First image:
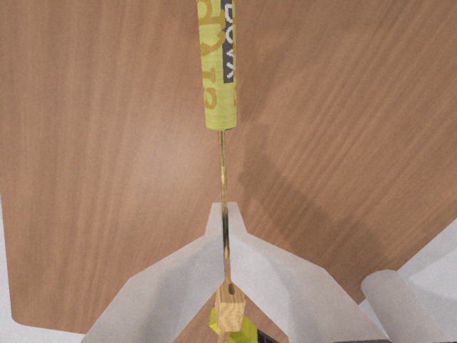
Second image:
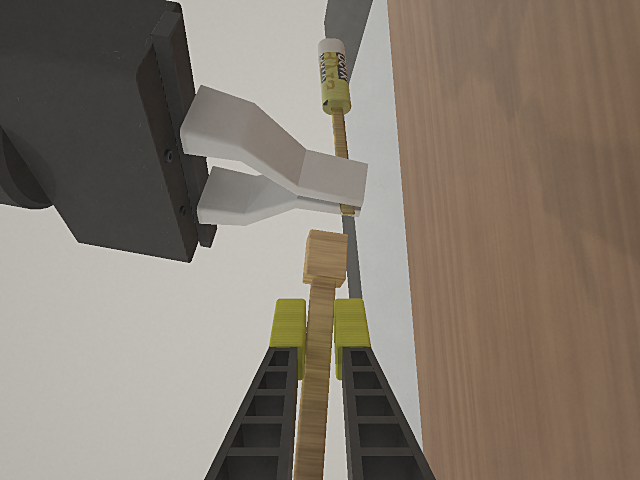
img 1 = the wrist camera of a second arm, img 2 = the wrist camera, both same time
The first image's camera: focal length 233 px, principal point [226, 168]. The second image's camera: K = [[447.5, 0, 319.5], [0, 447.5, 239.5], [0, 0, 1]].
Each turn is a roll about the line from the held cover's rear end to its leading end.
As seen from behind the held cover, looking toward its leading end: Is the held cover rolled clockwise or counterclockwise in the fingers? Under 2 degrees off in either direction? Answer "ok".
clockwise
